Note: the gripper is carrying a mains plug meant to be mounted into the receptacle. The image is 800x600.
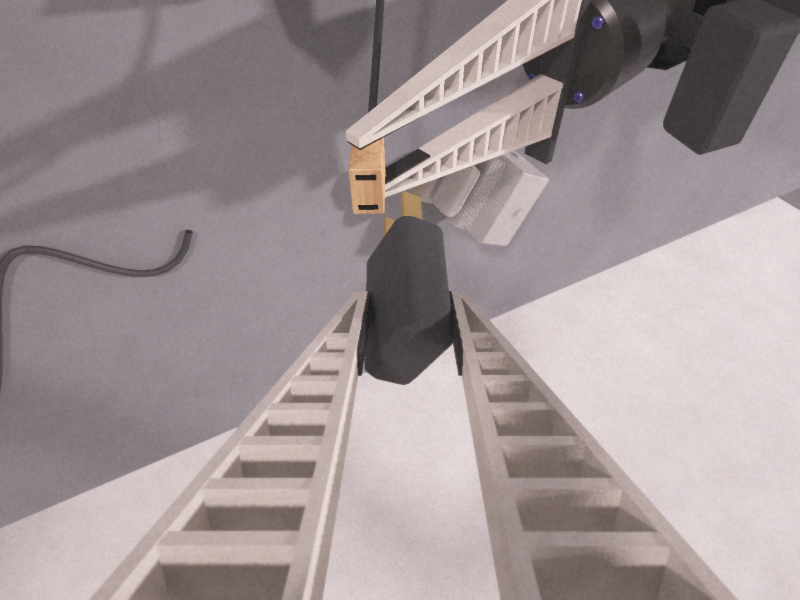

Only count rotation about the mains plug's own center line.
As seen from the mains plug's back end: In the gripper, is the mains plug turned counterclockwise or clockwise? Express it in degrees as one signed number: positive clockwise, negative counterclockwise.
28
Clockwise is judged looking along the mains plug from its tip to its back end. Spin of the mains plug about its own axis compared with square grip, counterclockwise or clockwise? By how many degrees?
counterclockwise, 28°
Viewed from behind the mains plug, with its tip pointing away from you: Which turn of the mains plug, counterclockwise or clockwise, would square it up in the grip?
counterclockwise
